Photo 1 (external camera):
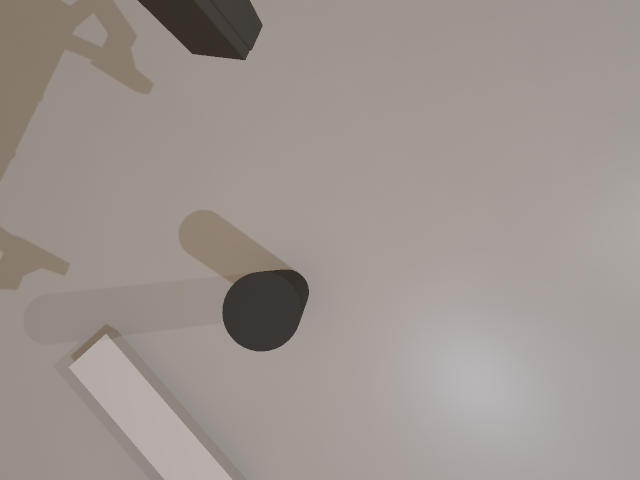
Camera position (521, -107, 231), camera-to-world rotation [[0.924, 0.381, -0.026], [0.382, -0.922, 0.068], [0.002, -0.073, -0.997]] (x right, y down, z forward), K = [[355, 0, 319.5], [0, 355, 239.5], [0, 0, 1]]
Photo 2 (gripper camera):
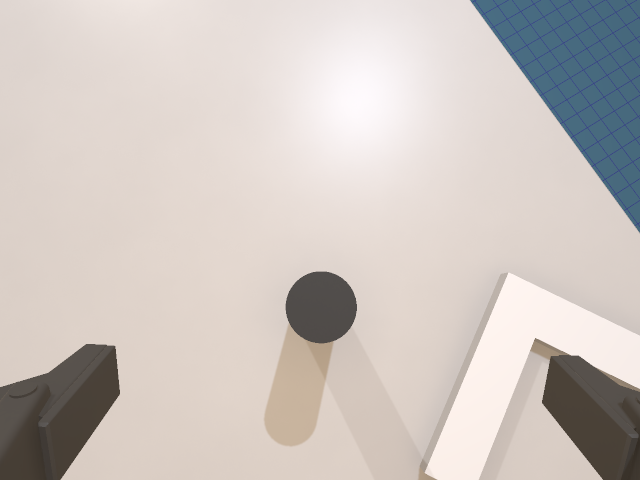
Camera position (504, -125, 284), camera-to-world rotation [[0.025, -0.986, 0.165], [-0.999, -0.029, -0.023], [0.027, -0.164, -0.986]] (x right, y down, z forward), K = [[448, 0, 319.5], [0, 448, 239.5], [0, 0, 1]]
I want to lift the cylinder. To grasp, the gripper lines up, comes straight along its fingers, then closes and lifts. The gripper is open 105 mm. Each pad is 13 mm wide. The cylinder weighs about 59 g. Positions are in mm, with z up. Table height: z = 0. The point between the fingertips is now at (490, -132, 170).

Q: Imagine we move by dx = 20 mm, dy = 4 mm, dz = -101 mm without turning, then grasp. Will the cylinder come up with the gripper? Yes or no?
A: Yes
